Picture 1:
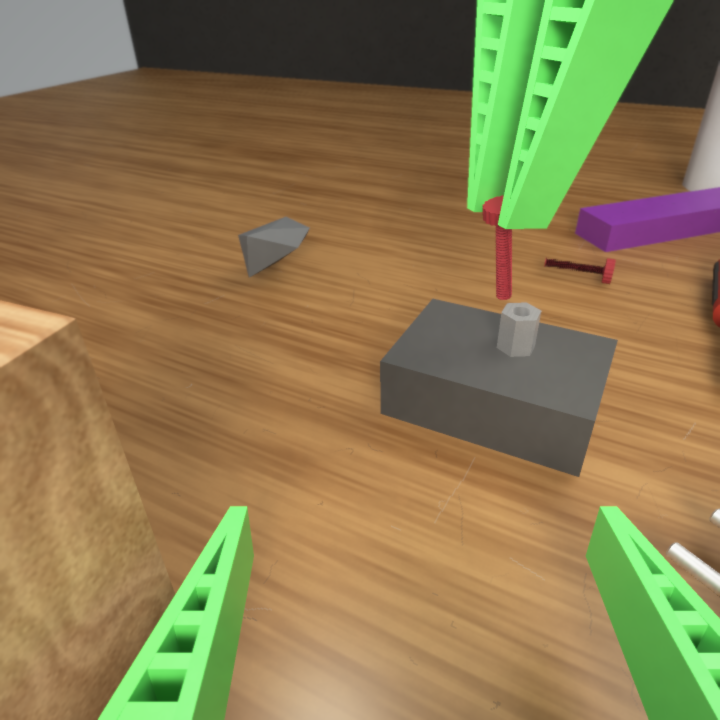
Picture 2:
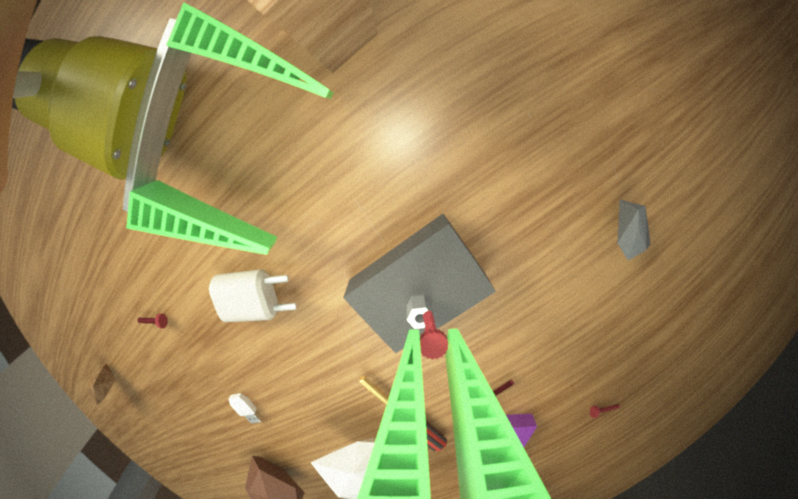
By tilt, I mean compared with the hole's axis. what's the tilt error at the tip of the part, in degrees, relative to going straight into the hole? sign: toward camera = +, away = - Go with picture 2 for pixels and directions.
-9°
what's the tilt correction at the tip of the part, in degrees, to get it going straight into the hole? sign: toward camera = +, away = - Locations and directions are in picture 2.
+9°
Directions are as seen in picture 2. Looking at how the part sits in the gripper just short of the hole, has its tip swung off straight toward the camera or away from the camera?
Its tip has swung 9° away from the camera.
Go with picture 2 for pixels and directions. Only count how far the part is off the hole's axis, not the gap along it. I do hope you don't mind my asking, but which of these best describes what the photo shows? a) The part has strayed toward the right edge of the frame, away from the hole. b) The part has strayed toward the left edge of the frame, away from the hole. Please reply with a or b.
a
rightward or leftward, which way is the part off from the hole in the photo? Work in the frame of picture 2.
rightward
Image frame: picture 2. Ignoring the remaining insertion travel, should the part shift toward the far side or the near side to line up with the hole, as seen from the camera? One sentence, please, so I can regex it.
It should shift toward the far side.
